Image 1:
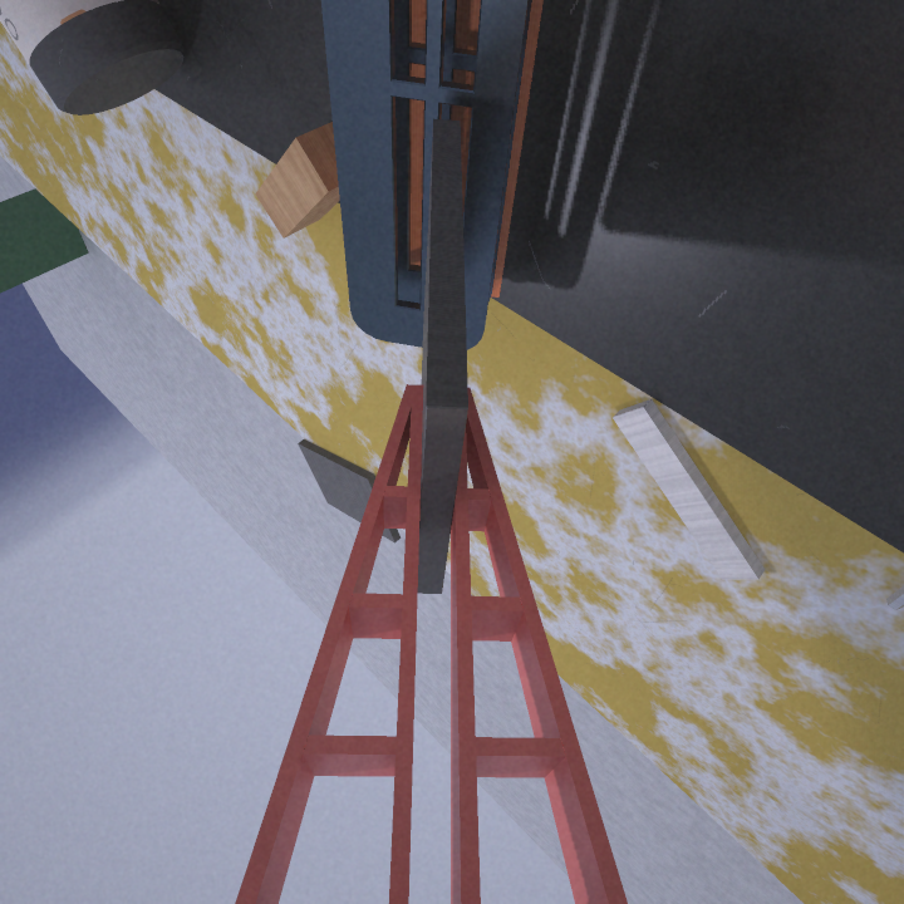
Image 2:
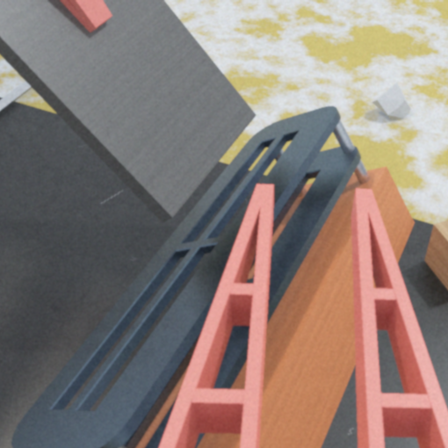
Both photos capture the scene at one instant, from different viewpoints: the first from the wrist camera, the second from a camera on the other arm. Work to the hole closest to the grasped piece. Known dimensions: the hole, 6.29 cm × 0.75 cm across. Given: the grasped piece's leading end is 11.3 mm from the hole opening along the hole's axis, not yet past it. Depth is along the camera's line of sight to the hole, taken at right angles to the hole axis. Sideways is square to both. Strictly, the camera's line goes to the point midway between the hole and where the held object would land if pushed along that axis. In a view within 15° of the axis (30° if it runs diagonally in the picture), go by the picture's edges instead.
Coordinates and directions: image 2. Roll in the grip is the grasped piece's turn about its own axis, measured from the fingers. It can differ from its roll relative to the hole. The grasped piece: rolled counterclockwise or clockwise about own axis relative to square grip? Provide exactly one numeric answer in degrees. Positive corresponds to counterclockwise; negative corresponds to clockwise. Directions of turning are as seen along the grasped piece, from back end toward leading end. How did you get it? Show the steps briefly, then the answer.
Across its leading end, its midline runs from x=167, y=220 to x=251, y=118
Square in the fingers, that would run from x=167, y=220 to x=251, y=118
So it's rolled about 0°
Answer: 0
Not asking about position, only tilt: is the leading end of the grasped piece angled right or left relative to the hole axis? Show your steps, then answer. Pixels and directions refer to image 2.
Leading end at x=213, y=164
50 mm back along its center line: x=109, y=45
If it were straight, that would be at x=127, y=34
The difference has a component of 21.3 px left
At about 3.19 px/mm, that's 21.3 / 3.19 = 6.7 mm
Its back end leans asin(6.7 / 50) = 8° that way, so its leading end points right
Answer: Right
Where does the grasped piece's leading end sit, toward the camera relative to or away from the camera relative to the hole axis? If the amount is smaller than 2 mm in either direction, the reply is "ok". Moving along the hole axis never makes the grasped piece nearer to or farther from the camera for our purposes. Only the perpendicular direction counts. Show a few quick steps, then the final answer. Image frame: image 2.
Image 2: leading end at x=213, y=164, hole at x=232, y=185
Image 1: leading end at x=438, y=240, hole at x=448, y=225
Let g be the gap along the axis, d the offset away from image 2's camera, and s the offset to the right in image 2
s ≈ -1.5 mm
In image 2 it looks 9.7 mm out along the axis: 0.94 g + 0.34 d = 9.7
In image 1 it looks -1.3 mm across the axis (right is positive): 0.83 d - 0.55 s = -1.3
Solving: g = 11.2 mm, d = -2.6 mm
Answer: Toward
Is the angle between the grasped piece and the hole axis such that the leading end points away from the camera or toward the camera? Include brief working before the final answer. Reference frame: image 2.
If it were straight, the grasped piece would be seen about 72° from end-on
It's seen about 79° from end-on
Its back end leans 79 - 72 = 7° away from the camera, so its leading end points toward the camera
Answer: Toward
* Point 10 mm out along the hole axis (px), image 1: x=442, y=247
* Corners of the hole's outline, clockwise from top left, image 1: x=439, y=104, x=471, y=108, x=455, y=315, x=431, y=311
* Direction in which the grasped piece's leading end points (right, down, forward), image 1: [-0.01, -0.80, 0.60]
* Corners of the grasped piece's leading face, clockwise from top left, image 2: x=246, y=121, x=256, y=115, x=173, y=217, x=162, y=222
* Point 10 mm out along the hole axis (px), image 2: x=217, y=163
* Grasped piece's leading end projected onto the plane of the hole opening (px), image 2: x=230, y=190
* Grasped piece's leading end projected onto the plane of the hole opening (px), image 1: x=446, y=215
